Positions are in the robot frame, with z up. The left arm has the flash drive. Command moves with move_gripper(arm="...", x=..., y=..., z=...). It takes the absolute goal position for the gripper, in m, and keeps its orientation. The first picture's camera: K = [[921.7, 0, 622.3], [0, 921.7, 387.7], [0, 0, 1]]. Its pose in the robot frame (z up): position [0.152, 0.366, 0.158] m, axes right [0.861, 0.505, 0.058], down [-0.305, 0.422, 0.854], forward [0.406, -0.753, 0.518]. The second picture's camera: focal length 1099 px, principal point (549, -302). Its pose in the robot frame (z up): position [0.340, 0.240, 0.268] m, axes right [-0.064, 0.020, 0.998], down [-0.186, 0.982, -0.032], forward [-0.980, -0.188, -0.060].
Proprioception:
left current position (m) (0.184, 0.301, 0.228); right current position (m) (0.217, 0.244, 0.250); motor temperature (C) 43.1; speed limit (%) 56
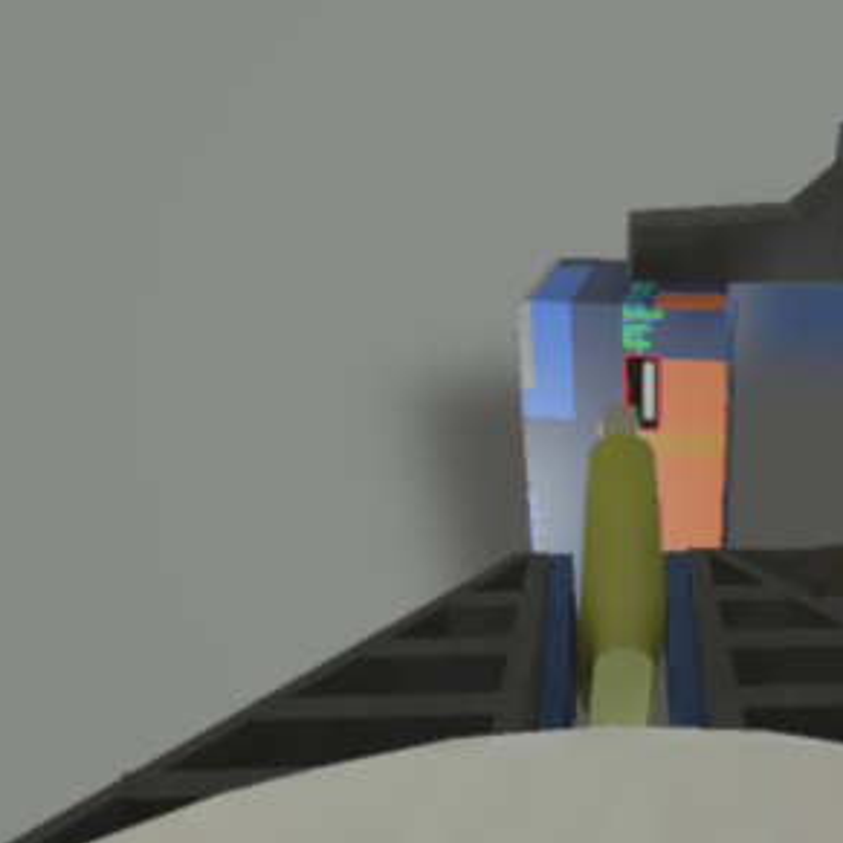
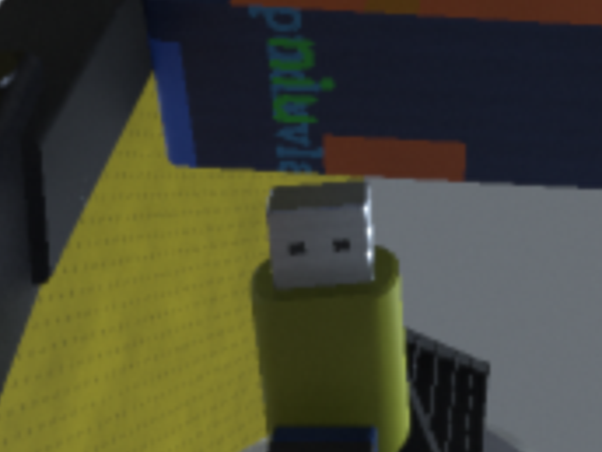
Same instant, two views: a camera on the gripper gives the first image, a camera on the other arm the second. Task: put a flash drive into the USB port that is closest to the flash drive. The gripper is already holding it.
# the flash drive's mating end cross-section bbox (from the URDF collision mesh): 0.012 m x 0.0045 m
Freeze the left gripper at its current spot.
move_gripper(arm="left", x=0.184, y=0.301, z=0.228)
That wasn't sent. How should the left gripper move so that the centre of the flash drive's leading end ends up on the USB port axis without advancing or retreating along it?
move_gripper(arm="left", x=0.184, y=0.301, z=0.231)
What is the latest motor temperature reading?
43.1 C
